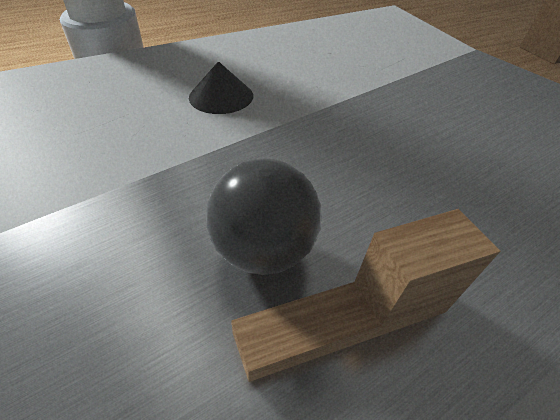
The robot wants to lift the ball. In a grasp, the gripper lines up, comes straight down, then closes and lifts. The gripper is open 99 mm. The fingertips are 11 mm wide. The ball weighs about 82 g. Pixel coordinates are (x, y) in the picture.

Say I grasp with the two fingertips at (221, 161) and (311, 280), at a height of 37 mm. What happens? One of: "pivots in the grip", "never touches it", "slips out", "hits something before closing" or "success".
success
